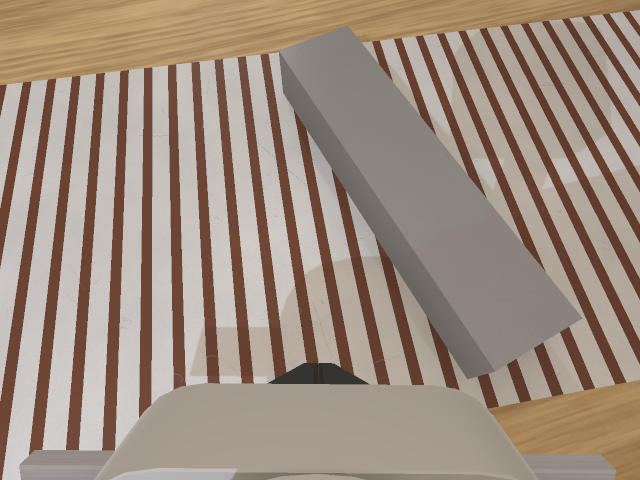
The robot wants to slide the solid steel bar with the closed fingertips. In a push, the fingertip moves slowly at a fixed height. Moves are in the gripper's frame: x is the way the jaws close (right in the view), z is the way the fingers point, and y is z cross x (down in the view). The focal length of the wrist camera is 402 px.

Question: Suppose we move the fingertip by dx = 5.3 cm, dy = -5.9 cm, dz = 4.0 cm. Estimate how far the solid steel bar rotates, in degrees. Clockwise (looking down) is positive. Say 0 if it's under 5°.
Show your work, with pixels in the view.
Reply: The push goes from [318, 374] to [441, 203].
In the view, it goes mostly up.
The center of mass is at [400, 181].
The push's line passes right of the center of mass.
Pushing up, right of the center of mass, turns it counterclockwise.
Answer: -23
